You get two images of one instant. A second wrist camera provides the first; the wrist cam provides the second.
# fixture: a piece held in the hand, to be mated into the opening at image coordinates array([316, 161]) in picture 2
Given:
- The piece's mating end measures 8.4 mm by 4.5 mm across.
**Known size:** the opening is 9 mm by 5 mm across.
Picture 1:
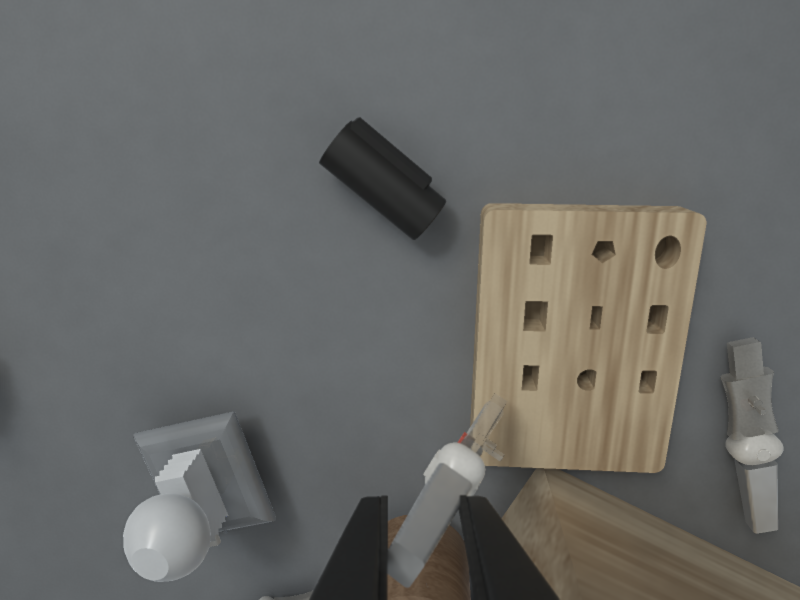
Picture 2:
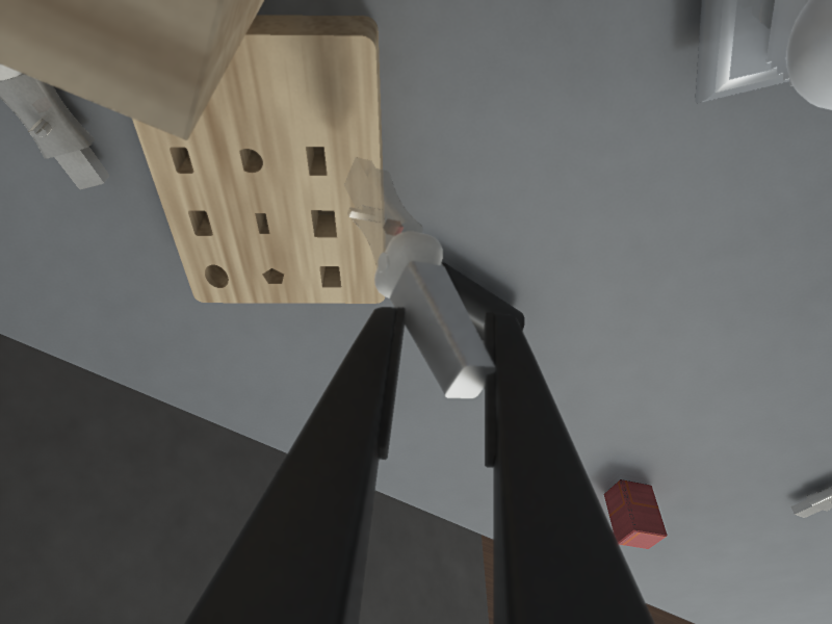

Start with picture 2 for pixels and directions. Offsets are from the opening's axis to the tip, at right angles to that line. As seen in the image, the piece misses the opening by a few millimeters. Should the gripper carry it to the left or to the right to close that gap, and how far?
To the left, 11.0 mm
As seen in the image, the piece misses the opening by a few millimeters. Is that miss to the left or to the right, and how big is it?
To the right, 11.0 mm
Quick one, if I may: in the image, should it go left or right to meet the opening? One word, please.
left
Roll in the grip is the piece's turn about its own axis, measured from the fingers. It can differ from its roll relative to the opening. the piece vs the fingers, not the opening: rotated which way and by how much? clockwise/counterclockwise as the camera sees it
clockwise, 26°
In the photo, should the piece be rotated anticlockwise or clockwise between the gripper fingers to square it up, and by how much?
It should be rotated 26° anticlockwise between the fingers.
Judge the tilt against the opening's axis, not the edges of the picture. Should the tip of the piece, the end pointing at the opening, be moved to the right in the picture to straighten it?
Yes
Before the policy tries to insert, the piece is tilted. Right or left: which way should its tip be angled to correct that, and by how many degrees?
Right, 19 degrees
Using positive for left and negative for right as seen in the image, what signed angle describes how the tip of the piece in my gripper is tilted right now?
19°
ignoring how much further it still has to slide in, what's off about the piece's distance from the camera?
it's too close
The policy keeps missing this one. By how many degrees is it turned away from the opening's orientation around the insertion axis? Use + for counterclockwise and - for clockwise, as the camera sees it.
-26°
